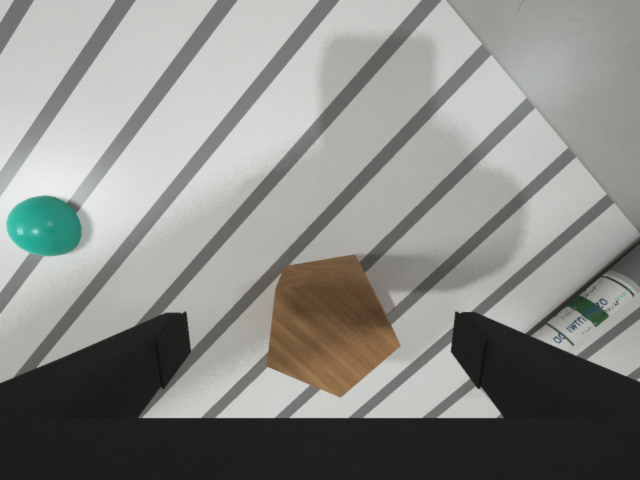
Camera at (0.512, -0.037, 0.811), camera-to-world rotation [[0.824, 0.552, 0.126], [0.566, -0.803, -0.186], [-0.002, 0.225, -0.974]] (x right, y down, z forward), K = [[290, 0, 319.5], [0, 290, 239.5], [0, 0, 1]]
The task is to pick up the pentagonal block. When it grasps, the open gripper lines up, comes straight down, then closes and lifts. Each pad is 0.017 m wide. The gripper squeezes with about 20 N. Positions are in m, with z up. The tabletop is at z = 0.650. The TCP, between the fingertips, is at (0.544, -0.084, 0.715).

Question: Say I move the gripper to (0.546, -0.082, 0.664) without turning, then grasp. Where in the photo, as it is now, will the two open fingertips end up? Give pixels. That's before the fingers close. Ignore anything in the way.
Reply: (235, 280) and (415, 280)

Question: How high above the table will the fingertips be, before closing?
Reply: 0.014 m

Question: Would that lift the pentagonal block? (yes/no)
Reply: yes

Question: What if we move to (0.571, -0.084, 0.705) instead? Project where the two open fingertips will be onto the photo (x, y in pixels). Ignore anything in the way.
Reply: (256, 352) and (491, 351)
